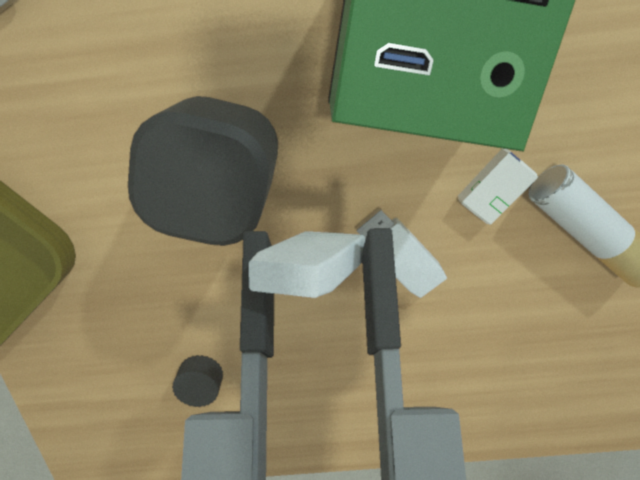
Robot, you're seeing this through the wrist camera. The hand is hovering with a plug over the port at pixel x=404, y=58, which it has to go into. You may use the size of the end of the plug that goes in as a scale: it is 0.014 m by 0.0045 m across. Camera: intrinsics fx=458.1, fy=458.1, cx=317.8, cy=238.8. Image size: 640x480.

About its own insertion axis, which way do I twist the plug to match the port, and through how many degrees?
Clockwise, through 11 degrees.
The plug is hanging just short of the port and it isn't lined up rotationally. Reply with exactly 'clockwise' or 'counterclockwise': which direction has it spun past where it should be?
counterclockwise
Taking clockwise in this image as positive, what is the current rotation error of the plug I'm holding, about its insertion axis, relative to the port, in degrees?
-11°
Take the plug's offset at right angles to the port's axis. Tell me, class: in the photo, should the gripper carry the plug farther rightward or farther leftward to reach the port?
It should carry it farther rightward.
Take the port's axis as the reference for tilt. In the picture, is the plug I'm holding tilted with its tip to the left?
No
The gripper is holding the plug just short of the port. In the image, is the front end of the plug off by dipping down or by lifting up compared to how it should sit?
down
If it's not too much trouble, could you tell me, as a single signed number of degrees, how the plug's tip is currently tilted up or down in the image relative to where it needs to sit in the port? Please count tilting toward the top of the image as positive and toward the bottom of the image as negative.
-13°
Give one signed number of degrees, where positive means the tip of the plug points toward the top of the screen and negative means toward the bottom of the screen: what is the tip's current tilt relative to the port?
-13
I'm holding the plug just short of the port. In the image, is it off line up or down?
down
